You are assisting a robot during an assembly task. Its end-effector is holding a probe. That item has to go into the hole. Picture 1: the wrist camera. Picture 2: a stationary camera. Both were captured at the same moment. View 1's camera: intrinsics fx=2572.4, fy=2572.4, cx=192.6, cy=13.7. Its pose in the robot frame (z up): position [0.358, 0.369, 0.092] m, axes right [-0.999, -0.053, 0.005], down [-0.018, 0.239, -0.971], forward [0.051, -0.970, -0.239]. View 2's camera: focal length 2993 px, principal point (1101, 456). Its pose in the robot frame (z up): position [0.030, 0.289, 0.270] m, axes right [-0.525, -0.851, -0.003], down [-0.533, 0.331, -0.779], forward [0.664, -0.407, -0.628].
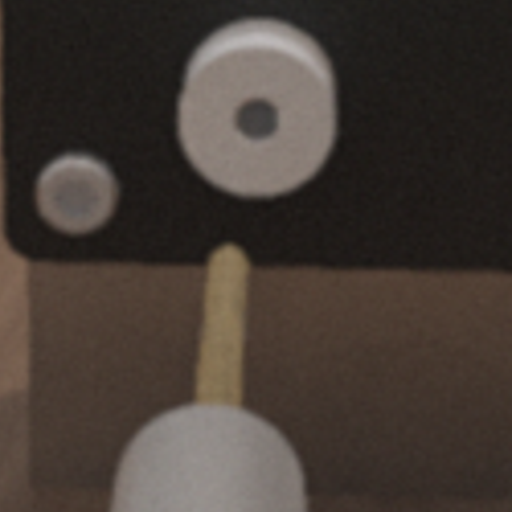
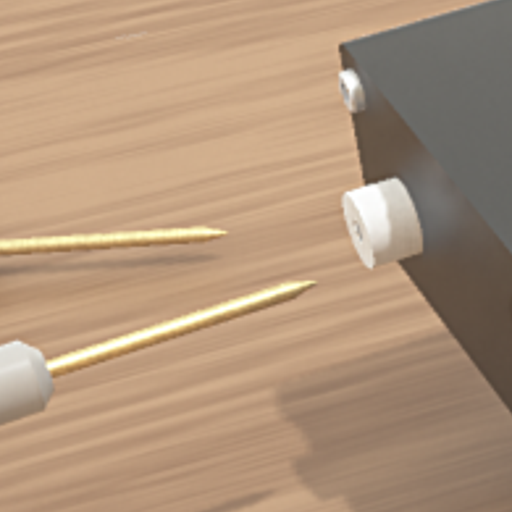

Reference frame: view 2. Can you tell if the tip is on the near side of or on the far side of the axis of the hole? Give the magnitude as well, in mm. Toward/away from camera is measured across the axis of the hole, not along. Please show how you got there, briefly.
View 2: tip at (316, 282), hole at (358, 231)
View 1: tip at (229, 247), hole at (256, 121)
Let g be the gap along the axis, d the offset away from view 2's camera, and s the offset downward in view 2
s ≈ 4.8 mm
In view 2 it looks 7.3 mm out along the axis: 0.98 g + 0.21 d = 7.3
In view 1 it looks -0.9 mm across the axis (right is positive): -0.77 d + 0.64 s = -0.9
Solving: g = 6.3 mm, d = 5.2 mm
So: 5.2 mm to the far side
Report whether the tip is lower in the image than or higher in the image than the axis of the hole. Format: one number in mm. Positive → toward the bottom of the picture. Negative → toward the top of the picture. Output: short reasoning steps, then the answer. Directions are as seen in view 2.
Tip at (316, 282), hole at (358, 231)
Gap along the axis ≈ 6.4 mm
Pushed straight in, it lands at (362, 267)
Its miss has a component of 35.9 px toward the bottom of the picture
Scale that way ≈ 7.55 px/mm
Offset = 35.9 / 7.55 = 4.8 mm
So: 4.8
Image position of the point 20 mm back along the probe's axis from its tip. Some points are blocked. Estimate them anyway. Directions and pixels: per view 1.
(220, 359)
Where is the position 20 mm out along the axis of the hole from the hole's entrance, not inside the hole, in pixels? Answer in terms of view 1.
(247, 214)
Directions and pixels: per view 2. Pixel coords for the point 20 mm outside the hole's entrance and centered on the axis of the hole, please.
(211, 277)
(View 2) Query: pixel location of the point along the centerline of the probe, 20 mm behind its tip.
(171, 329)
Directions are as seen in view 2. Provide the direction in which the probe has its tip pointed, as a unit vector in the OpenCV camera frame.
[0.84, -0.34, 0.42]
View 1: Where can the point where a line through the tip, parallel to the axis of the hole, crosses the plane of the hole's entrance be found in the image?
(233, 216)
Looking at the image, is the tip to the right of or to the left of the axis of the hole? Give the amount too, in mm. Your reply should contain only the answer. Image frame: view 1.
0.8 mm left
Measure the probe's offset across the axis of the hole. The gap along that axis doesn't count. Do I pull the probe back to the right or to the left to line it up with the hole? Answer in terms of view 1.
right
